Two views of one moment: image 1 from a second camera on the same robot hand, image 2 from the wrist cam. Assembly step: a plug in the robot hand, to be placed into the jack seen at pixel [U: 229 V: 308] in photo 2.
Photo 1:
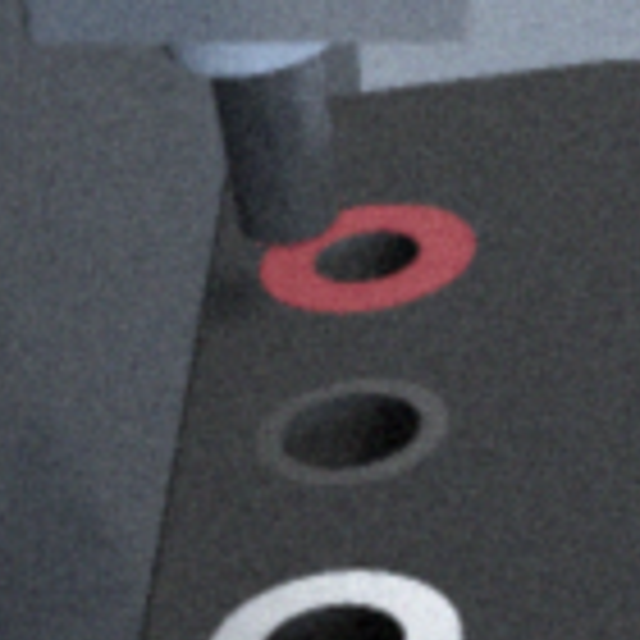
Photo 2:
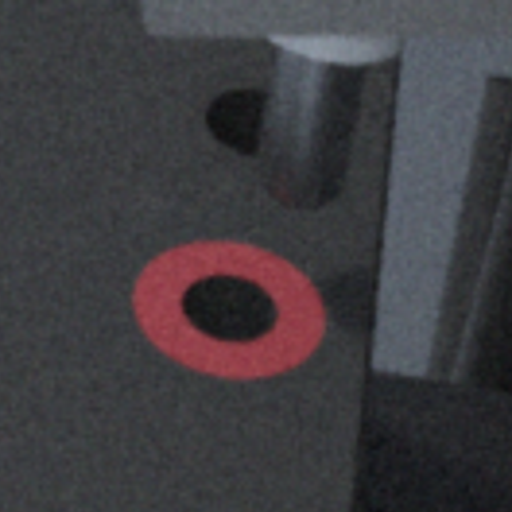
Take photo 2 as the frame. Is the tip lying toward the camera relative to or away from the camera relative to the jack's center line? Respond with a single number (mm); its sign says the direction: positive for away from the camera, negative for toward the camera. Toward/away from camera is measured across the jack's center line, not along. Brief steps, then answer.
Photo 2: tip at (297, 191), jack at (229, 308)
Photo 1: tip at (292, 228), jack at (366, 257)
Let g be the gap along the axis, d the offset away from photo 2's camera, and s the offset to the right in photo 2
s ≈ 3.0 mm
In photo 2 it looks 7.5 mm out along the axis: 0.75 g + 0.66 d - 0.01 s = 7.5
In photo 1 it looks 2.0 mm out along the axis: 0.9 g - 0.44 d + 0.05 s = 2.0
Solving: g = 4.9 mm, d = 5.8 mm
Answer: 5.8
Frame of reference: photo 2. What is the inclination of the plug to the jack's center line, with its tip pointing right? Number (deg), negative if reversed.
0
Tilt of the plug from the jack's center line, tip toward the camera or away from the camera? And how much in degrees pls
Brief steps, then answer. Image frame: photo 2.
Tip at (297, 191)
10 mm back along its center line: (325, 34)
If it were straight, that would be at (322, 44)
The difference has a component of 11.6 px away from the camera
At about 10.83 px/mm, that's 11.6 / 10.83 = 1.1 mm
Its rear end leans asin(1.1 / 10) = 6° that way, so its tip points toward the camera
Answer: 6 degrees toward
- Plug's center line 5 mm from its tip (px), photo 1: (277, 138)
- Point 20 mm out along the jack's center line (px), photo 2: (272, 14)
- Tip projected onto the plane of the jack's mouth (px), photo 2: (287, 255)
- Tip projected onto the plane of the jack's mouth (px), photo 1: (305, 315)
